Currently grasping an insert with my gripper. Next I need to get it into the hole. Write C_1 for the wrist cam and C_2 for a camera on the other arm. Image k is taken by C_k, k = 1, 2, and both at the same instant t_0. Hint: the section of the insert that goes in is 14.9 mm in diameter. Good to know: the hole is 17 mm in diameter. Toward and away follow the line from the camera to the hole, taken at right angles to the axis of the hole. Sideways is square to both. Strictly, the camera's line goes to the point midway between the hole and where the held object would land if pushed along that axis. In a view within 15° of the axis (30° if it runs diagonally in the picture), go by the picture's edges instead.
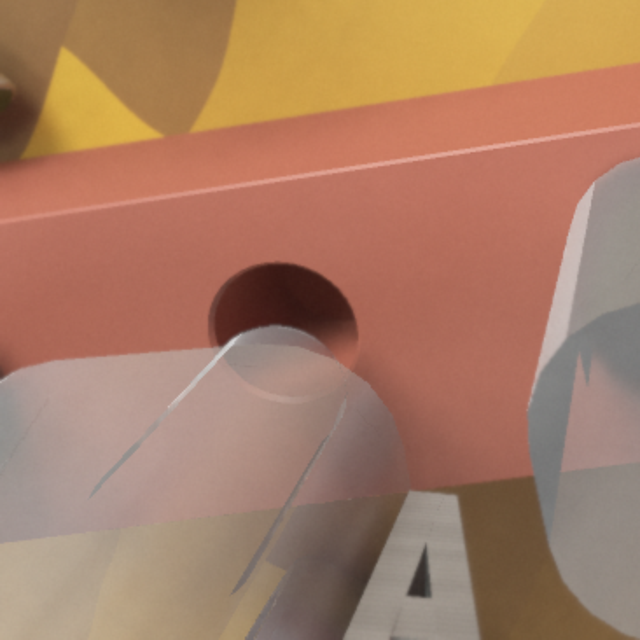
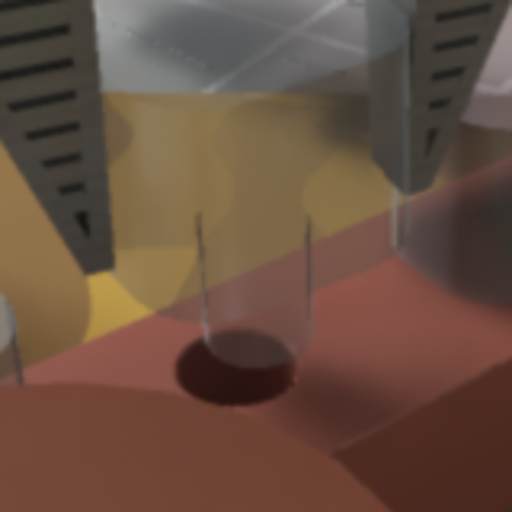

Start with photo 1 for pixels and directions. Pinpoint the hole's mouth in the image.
[284, 333]

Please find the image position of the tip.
[281, 385]

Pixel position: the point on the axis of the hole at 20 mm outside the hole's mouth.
[180, 459]

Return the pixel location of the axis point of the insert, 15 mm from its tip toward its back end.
[203, 491]

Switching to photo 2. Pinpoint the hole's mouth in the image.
[238, 366]

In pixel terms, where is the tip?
[259, 336]

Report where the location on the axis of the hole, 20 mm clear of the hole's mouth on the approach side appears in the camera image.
[231, 249]

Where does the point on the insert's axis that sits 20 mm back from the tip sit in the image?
[253, 215]

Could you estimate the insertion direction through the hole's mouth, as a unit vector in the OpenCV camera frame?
[-0.01, 0.82, 0.58]

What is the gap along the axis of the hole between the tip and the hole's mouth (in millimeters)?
6.0

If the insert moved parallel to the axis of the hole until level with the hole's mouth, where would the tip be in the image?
[260, 370]

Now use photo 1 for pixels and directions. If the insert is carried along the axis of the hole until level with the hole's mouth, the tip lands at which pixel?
[306, 353]

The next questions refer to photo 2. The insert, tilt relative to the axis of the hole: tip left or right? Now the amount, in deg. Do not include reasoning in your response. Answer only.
0°

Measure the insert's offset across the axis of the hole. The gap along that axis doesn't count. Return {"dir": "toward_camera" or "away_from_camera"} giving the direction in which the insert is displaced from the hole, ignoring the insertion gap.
{"dir": "toward_camera"}

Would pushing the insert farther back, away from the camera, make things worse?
No

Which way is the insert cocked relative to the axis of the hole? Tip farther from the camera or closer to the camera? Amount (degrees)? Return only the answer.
0°

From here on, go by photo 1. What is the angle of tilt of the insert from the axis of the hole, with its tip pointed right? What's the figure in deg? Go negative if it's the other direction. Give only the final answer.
0
